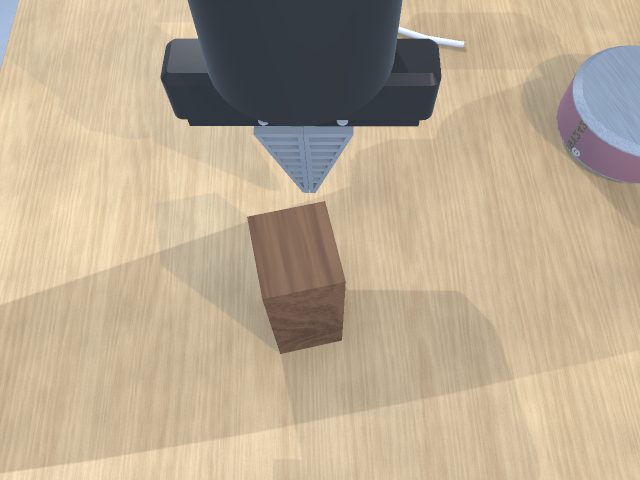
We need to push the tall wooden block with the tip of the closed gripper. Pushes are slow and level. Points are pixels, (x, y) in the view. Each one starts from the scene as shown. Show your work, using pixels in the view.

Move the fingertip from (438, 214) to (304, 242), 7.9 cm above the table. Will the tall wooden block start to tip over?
Center of mass: (300, 286)
The push is 7.9 cm up, and the edge of the base is 1.8 cm past the center of mass.
Tipping takes table friction over about 0.2, and most tables have more.
Answer: Yes.

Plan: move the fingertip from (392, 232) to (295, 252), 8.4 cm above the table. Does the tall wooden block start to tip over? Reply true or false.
Center of mass: (300, 286)
The push is 8.4 cm up, and the edge of the base is 1.7 cm past the center of mass.
Tipping takes table friction over about 0.2, and most tables have more.
Answer: true
